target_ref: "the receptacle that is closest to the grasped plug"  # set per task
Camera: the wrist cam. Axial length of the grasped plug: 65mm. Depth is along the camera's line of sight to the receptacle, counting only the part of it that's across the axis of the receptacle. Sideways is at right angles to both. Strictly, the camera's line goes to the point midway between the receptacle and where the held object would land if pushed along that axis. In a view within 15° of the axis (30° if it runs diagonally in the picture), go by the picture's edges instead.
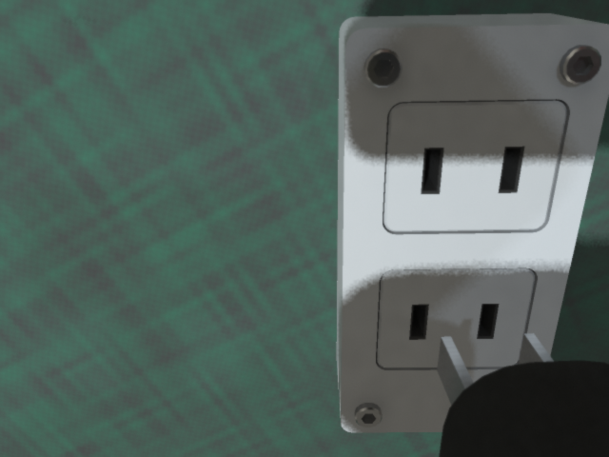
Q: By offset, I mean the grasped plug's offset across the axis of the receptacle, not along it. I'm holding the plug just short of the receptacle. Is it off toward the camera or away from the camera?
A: It's off toward the camera.
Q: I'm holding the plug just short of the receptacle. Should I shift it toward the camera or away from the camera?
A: I should shift it away from the camera.
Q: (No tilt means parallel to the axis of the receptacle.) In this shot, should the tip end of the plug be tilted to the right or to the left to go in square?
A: It should be tilted to the right.
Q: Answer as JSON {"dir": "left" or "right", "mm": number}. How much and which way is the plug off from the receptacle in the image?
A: {"dir": "right", "mm": 3}
